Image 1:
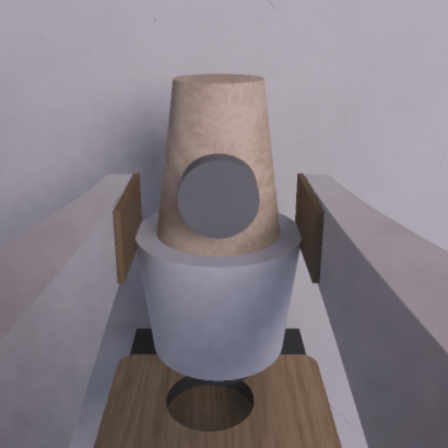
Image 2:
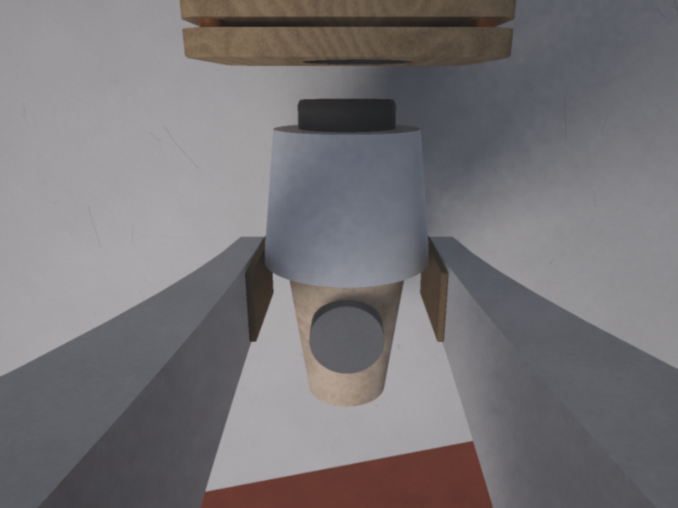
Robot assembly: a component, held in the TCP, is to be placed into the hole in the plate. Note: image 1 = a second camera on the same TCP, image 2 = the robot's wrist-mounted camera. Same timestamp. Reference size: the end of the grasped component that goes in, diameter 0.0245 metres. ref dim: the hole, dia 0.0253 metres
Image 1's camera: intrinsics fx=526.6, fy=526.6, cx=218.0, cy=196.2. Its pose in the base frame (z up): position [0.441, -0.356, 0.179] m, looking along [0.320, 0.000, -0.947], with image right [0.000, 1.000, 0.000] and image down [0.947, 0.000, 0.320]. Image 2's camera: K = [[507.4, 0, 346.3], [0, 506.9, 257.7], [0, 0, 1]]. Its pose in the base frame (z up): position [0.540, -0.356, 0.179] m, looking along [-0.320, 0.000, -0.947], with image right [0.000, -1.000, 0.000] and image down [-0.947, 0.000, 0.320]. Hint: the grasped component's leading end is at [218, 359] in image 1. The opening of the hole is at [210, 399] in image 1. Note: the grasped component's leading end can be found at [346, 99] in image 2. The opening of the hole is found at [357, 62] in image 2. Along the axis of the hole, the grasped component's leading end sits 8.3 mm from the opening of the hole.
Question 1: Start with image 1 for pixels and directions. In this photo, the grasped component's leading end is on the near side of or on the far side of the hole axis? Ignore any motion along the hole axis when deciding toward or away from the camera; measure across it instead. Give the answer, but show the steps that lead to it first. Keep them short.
Image 1: leading end at [218, 359], hole at [210, 399]
Image 2: leading end at [346, 99], hole at [357, 62]
Let g be the gap along the axis, d the offset away from image 1's camera, and s the offset to the right in image 1
s ≈ 2.4 mm
In image 1 it looks 10.8 mm out along the axis: 0.77 g + 0.64 d - 0.01 s = 10.8
In image 2 it looks 8.6 mm out along the axis: 1.0 g + 0.04 d = 8.6
Solving: g = 8.3 mm, d = 6.9 mm
Answer: Far side

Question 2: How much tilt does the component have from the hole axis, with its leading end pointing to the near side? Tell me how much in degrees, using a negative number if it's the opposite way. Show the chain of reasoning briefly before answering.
If it were straight, the component would be seen about 54° from end-on
It's seen about 54° from end-on
Its back end leans 54 - 54 = 0°
Answer: 0

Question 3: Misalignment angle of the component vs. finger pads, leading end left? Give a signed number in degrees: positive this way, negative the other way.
0

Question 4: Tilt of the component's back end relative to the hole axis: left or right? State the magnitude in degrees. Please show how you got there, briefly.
Leading end at [218, 359]
50 mm back along its center line: [218, 198]
If it were straight, that would be at [218, 198]
The difference has a component of 0.0 px right
At about 3.79 px/mm, that's 0.0 / 3.79 = 0.0 mm
Its back end leans asin(0.0 / 50) = 0° that way
Answer: 0 degrees
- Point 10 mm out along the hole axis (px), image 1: [210, 369]
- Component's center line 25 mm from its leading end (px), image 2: [346, 199]
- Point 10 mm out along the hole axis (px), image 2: [356, 107]
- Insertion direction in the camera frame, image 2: [0.00, -0.95, -0.32]
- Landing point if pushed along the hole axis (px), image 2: [346, 63]
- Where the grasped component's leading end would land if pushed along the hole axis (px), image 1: [218, 383]
